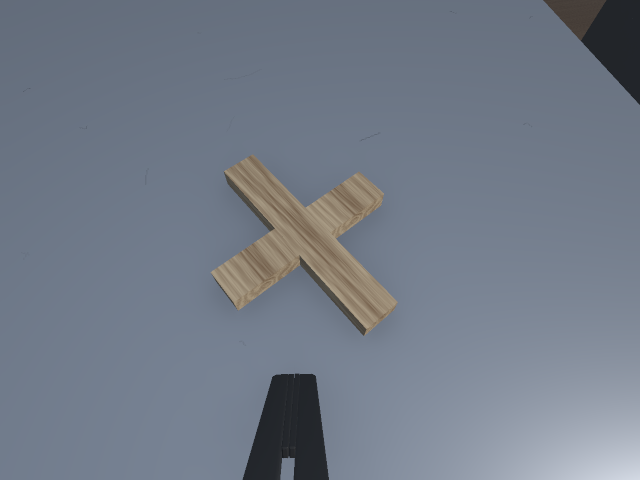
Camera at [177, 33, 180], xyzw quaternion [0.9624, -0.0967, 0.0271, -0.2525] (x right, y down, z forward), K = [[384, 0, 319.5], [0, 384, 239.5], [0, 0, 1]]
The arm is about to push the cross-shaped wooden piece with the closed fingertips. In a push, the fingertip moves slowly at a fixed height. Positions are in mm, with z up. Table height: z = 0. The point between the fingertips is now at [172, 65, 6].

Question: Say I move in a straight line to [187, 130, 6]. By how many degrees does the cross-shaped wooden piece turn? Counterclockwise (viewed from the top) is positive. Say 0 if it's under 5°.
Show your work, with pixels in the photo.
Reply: The push goes from [294, 377] to [301, 242].
In the photo, it goes mostly up.
The center of mass is at [302, 236].
The push's line passes through the center of mass.
Pushing up, through the center of mass, slides it with almost no turn.
Answer: 0

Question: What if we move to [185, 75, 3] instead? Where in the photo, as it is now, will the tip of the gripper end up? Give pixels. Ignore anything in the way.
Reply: [319, 350]
